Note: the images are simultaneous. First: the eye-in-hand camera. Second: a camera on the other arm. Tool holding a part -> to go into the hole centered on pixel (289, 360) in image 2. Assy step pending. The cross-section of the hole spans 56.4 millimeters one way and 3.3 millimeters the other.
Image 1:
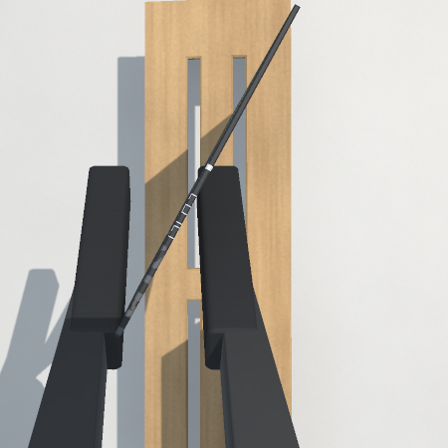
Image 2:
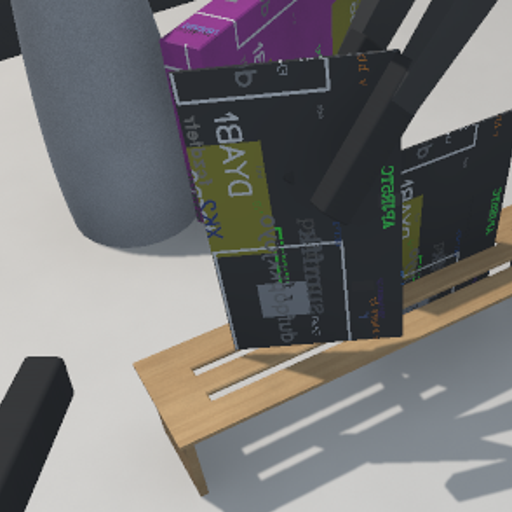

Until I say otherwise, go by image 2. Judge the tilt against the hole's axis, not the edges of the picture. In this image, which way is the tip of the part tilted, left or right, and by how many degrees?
Right, 3 degrees

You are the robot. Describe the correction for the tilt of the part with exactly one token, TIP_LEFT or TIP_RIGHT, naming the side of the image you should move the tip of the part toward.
TIP_LEFT

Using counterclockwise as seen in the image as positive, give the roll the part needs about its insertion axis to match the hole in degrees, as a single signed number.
29

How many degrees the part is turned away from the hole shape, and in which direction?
29° clockwise

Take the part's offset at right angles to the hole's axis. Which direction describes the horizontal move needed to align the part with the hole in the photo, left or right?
Left

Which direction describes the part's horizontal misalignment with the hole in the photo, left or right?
Right

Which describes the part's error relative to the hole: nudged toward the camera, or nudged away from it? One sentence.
It's nudged away from the camera.

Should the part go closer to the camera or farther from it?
Closer

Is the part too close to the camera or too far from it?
Too far

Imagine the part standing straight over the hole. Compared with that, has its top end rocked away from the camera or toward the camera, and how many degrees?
Away from the camera, 6 degrees.

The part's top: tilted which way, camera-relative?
Away from the camera.

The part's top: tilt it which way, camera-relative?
Toward the camera.

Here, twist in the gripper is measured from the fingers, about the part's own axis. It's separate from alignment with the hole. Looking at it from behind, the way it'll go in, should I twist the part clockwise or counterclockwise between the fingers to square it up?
counterclockwise
